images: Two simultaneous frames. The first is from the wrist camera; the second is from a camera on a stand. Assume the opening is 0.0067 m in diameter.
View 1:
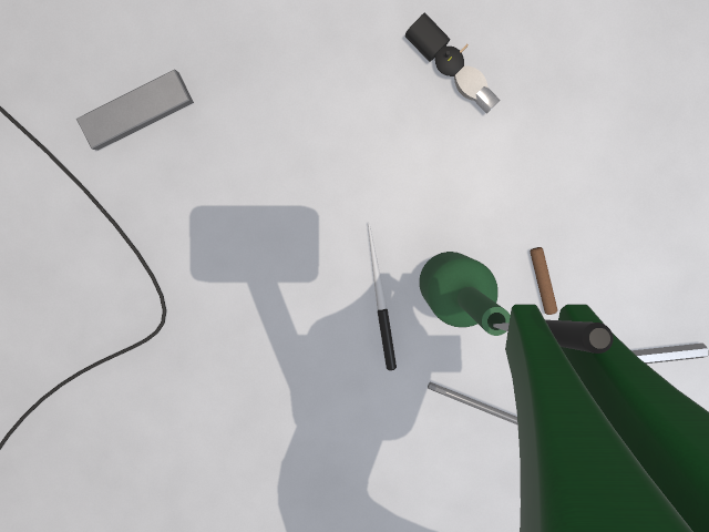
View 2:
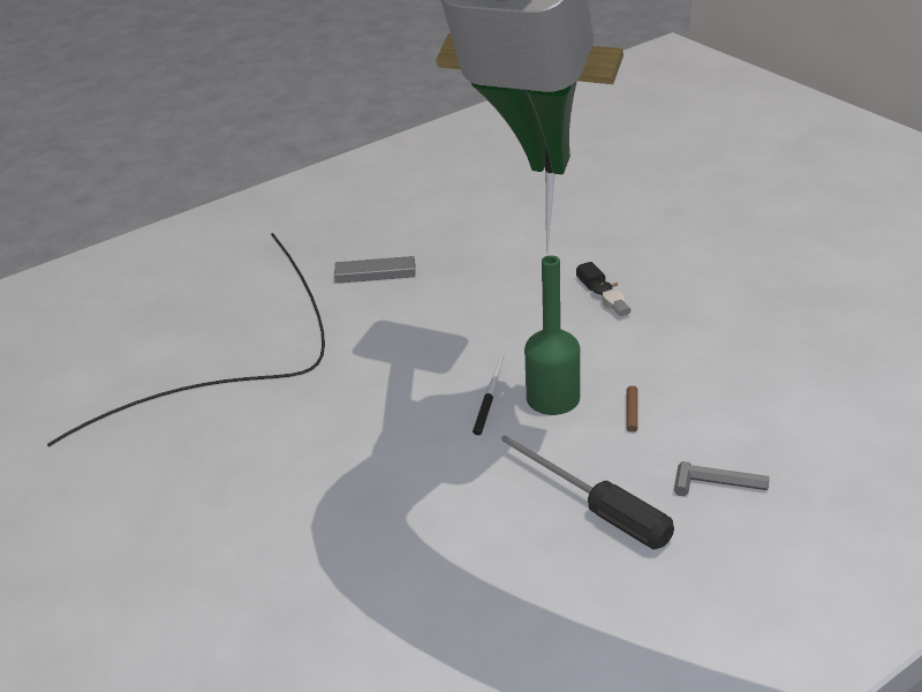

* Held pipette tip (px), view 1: (494, 325)
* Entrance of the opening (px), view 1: (496, 321)
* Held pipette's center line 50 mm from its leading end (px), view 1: (540, 331)
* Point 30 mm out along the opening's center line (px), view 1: (521, 341)
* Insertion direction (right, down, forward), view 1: [0.02, -0.11, 0.99]
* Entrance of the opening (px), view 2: (550, 260)
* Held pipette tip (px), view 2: (547, 253)
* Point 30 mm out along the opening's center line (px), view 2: (549, 216)
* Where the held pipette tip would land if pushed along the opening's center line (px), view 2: (547, 260)
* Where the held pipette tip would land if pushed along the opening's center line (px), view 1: (491, 322)
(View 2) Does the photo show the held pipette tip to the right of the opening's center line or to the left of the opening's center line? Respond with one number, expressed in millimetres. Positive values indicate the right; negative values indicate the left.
-2
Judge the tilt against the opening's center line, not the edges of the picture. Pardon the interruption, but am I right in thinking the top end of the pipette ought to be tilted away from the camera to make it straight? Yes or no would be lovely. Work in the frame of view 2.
No
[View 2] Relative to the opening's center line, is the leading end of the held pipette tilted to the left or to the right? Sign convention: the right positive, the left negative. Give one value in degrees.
-3.0
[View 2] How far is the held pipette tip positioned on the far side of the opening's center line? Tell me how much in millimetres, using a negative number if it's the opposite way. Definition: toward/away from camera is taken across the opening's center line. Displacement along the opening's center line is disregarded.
0
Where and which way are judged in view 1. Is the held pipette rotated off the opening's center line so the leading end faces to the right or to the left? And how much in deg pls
Right, 0.6 degrees
